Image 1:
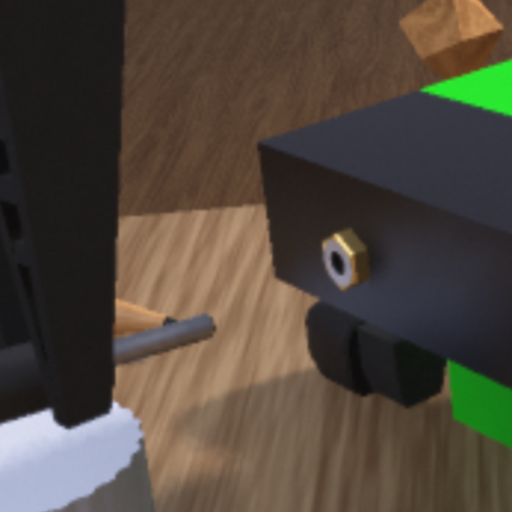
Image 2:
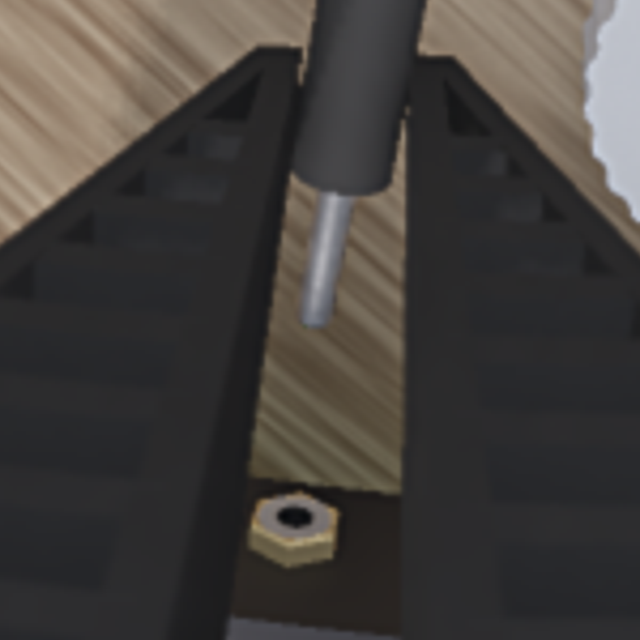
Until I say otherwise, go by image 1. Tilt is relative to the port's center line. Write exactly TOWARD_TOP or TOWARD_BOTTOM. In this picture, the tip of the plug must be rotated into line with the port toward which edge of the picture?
TOWARD_TOP
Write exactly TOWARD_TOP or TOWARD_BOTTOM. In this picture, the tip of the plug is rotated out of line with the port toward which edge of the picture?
TOWARD_BOTTOM
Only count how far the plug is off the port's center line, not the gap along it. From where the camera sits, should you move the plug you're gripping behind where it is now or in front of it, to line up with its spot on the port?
In front
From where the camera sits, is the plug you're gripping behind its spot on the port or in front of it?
Behind
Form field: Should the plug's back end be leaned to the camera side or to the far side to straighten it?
The back end should be leaned 4° to the camera side.
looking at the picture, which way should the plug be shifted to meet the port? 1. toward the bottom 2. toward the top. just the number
2
